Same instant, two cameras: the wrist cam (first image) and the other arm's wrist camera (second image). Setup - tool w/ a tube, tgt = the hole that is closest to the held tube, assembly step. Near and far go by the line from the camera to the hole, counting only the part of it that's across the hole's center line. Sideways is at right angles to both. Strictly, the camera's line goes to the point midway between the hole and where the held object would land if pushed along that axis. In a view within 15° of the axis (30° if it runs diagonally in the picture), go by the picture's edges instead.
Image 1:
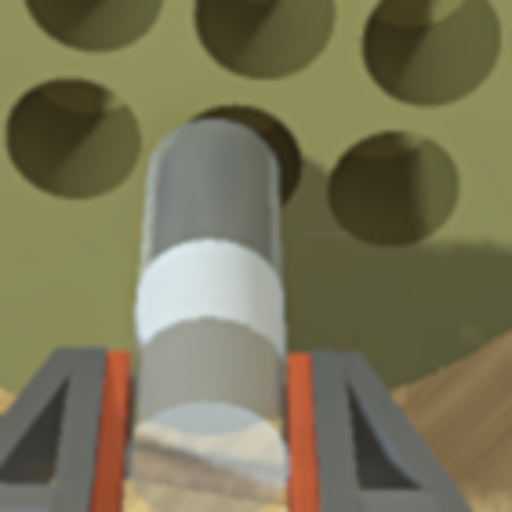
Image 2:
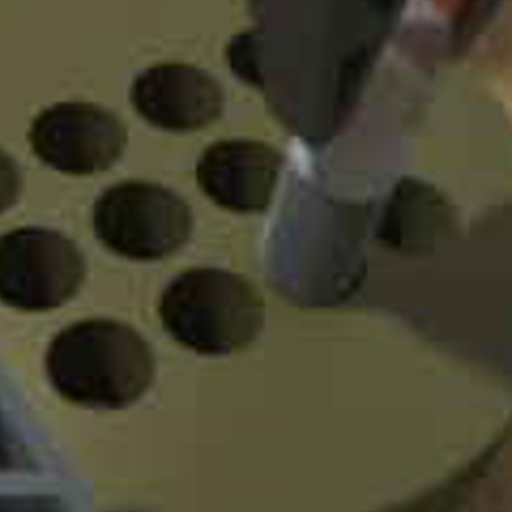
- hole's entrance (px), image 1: (235, 165)
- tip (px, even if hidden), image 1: (213, 171)
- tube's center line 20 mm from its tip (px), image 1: (210, 275)
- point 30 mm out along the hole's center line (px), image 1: (234, 312)
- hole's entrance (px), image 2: (315, 261)
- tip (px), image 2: (305, 263)
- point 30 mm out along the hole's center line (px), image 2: (357, 119)
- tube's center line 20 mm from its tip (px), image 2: (338, 177)
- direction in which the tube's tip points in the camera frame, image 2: [-0.02, 0.52, 0.86]
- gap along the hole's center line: 1 mm
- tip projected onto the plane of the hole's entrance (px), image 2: (303, 269)
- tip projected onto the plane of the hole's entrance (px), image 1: (213, 165)

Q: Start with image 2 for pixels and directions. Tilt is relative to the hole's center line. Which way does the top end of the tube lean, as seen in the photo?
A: Right

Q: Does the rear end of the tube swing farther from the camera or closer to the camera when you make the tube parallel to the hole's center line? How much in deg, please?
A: 1.7° farther

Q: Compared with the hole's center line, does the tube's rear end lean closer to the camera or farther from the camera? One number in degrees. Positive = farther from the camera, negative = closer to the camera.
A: -1.7

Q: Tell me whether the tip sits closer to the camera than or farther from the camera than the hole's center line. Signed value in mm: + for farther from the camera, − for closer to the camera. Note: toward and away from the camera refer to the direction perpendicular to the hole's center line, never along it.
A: -2

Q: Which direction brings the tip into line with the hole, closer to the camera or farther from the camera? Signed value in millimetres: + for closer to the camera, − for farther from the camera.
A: -2
